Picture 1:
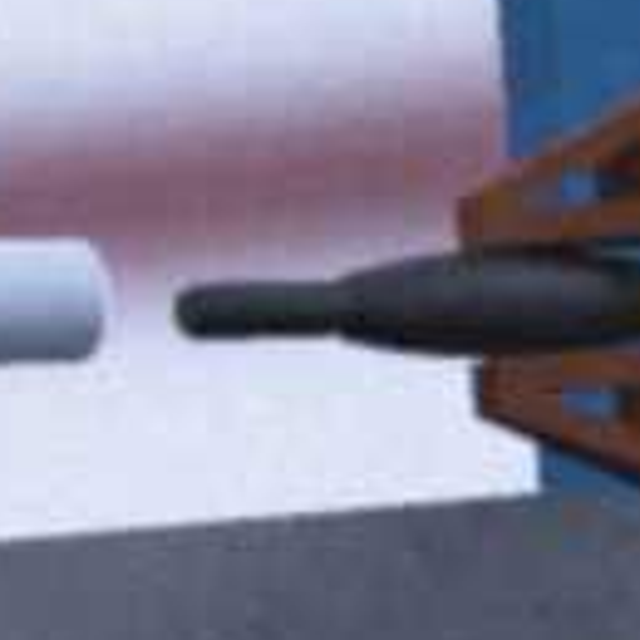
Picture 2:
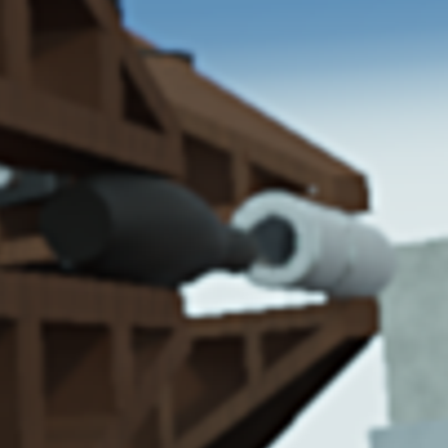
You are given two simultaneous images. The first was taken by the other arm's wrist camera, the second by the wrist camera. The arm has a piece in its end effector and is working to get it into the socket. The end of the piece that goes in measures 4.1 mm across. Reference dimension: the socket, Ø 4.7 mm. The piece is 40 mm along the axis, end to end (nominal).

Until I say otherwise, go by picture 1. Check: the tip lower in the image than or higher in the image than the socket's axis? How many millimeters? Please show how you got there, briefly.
Tip at (183, 312), socket at (85, 301)
Gap along the axis ≈ 6.5 mm
Pushed straight in, it lands at (95, 315)
Its miss has a component of 13.6 px down in the image
Scale that way ≈ 14.97 px/mm
Offset = 13.6 / 14.97 = 0.9 mm
Final answer: lower, 0.9 mm

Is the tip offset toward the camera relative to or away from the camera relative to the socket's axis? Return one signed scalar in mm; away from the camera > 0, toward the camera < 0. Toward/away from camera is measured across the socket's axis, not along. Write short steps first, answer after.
Picture 1: tip at (183, 312), socket at (85, 301)
Picture 2: tip at (238, 252), socket at (272, 242)
Let g be the gap along the axis, d the offset away from picture 1's camera, and s the offset downward in picture 1
s ≈ 0.9 mm
In picture 1 it looks 6.6 mm out along the axis: 0.91 g - 0.41 d = 6.6
In picture 2 it looks 2.6 mm out along the axis: 0.24 g - 0.9 d - 0.35 s = 2.6
Solving: g = 6.6 mm, d = -1.5 mm
Final answer: -1.5
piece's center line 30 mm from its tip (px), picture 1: (552, 303)
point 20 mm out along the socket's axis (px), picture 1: (344, 295)
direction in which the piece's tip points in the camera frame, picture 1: [-0.93, 0.05, -0.36]
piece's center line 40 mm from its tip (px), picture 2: (76, 223)
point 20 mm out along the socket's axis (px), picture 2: (210, 229)
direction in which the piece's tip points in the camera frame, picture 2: [0.18, 0.00, 0.98]
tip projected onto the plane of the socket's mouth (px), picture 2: (257, 256)
